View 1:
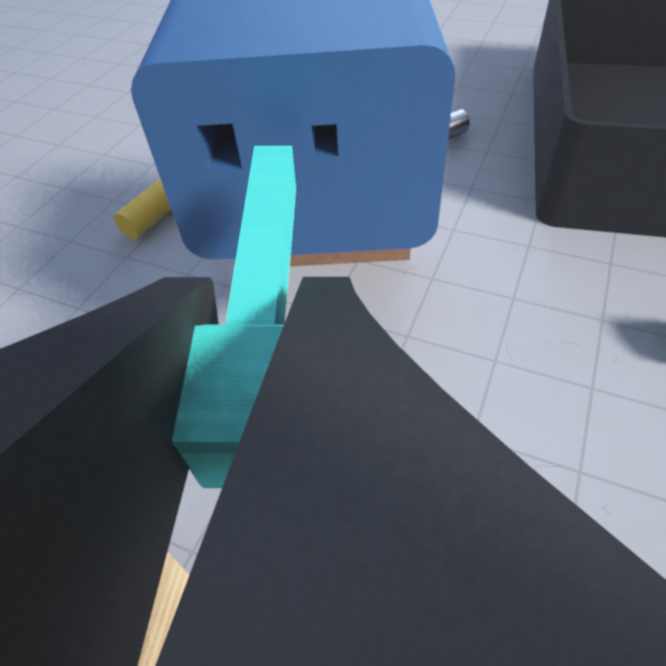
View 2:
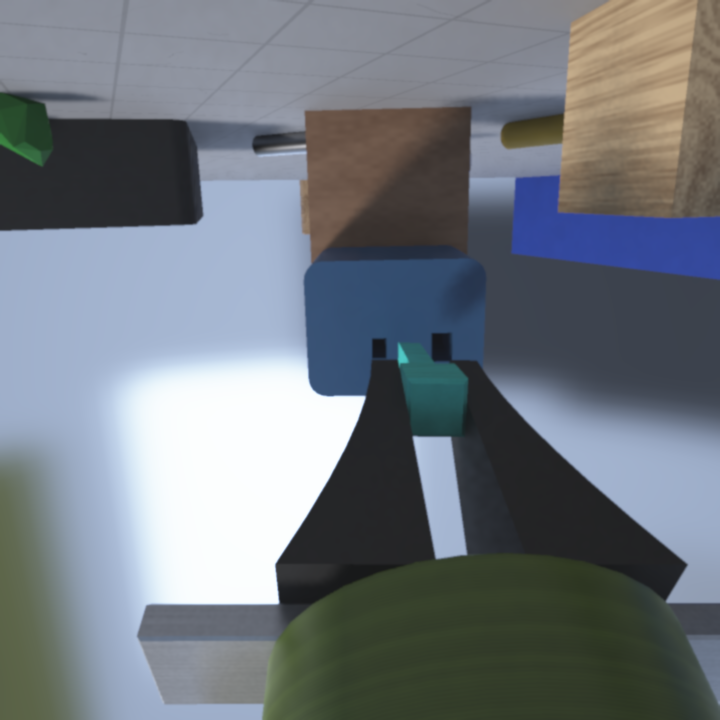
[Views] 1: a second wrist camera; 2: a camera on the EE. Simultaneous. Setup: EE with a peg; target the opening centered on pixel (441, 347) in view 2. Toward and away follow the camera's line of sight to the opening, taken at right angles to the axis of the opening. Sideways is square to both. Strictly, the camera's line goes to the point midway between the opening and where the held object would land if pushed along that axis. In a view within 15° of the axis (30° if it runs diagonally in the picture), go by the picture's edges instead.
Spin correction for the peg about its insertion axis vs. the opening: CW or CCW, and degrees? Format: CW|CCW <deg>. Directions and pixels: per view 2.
CCW 2.1
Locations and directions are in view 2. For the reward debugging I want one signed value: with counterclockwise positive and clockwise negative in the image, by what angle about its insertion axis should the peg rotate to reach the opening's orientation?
2.1°
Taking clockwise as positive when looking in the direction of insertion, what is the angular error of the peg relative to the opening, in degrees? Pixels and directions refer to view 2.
2.1°
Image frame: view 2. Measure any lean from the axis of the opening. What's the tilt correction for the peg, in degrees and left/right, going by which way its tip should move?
3.6° right
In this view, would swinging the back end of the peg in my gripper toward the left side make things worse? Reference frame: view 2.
No
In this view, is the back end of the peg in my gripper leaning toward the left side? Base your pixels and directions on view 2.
No
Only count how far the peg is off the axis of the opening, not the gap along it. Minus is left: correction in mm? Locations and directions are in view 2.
11.5 mm
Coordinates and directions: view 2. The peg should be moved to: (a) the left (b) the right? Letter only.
b
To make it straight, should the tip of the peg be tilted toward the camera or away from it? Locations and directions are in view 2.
The tip should be tilted 3.4° toward the camera.
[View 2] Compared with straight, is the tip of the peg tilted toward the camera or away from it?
The tip is tilted 3.4° away from the camera.
